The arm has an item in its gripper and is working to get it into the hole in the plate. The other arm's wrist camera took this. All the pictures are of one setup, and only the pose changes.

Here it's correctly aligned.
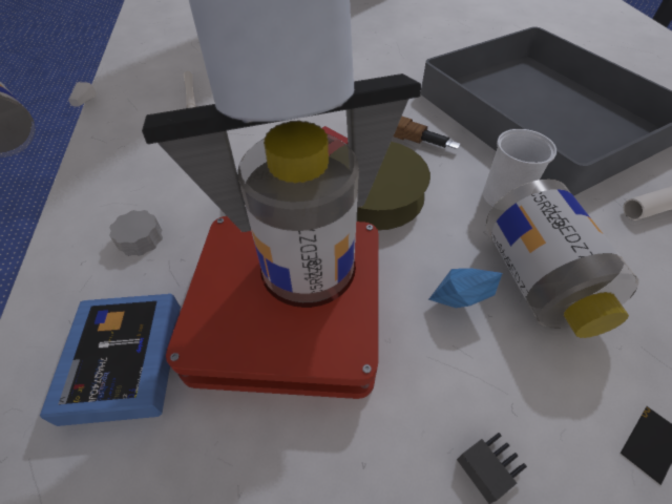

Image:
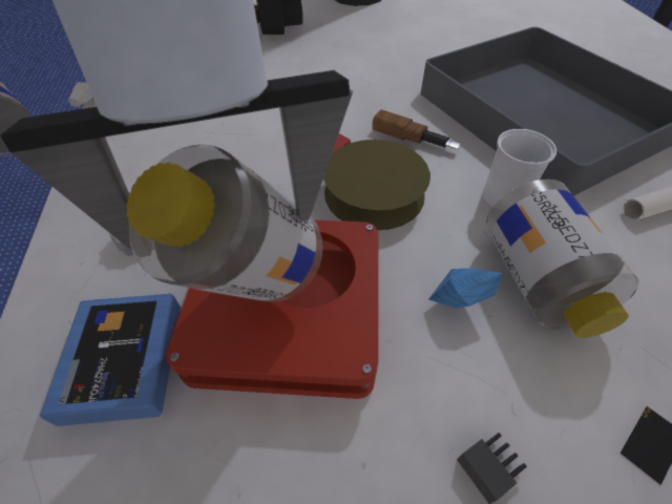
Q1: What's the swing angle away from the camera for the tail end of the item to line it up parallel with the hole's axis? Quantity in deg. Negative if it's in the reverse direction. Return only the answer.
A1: 23.2
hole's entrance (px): [308, 266]
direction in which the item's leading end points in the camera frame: [0.32, 0.20, 0.93]

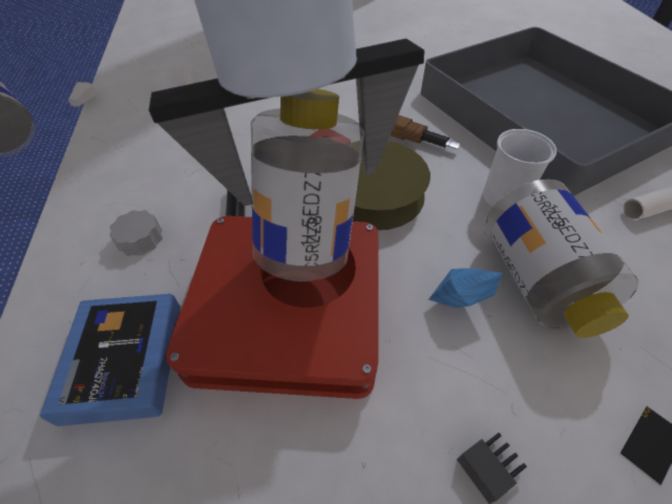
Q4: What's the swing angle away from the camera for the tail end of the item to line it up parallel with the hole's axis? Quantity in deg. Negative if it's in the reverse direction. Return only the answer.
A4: -18.0
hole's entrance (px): [308, 266]
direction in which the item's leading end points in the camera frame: [-0.10, 0.84, 0.53]

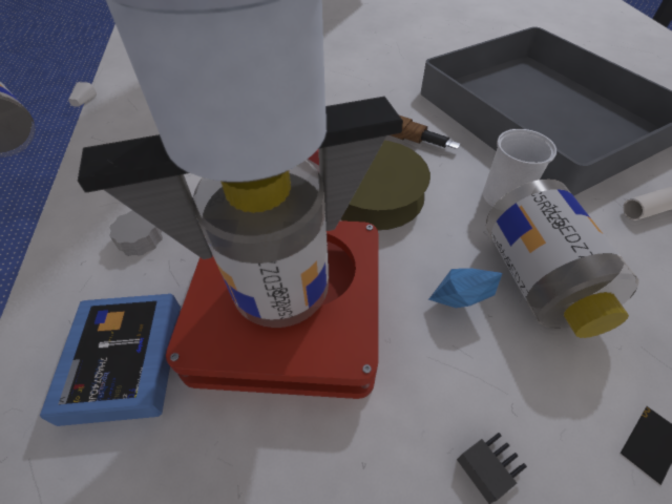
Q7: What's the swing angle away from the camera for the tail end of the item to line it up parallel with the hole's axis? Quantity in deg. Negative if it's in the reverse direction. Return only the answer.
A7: 2.5
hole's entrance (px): [308, 266]
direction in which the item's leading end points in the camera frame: [0.01, 0.59, 0.81]

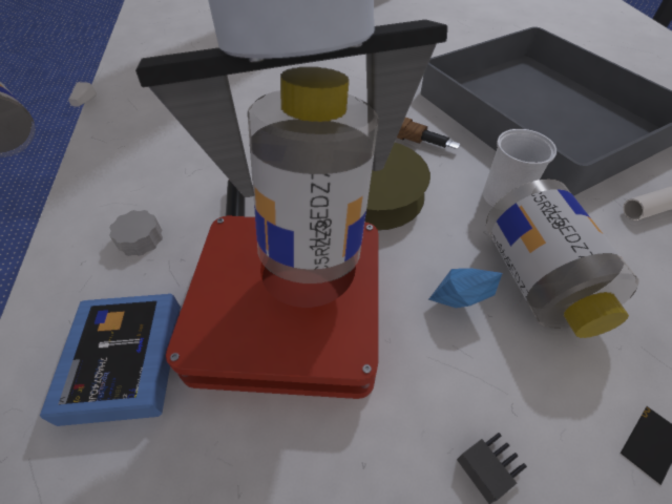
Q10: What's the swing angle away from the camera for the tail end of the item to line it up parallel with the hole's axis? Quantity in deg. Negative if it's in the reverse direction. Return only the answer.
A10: -10.7
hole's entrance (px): [308, 266]
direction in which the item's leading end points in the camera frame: [-0.07, 0.76, 0.64]

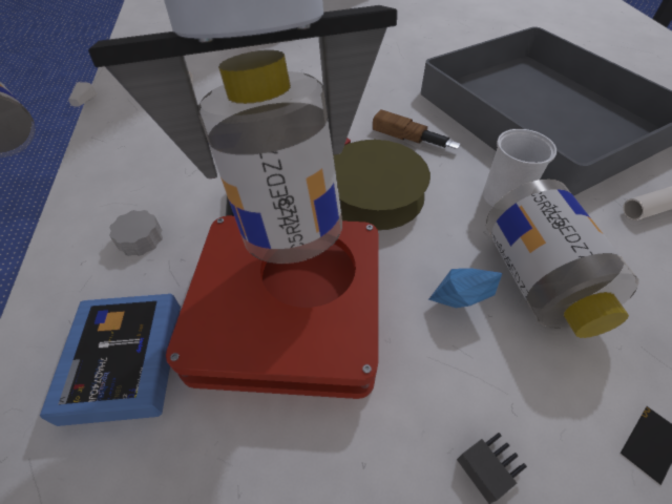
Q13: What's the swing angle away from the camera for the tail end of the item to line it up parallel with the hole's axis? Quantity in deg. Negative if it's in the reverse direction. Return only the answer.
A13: -11.4
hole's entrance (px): [308, 266]
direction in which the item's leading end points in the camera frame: [0.12, 0.75, 0.65]
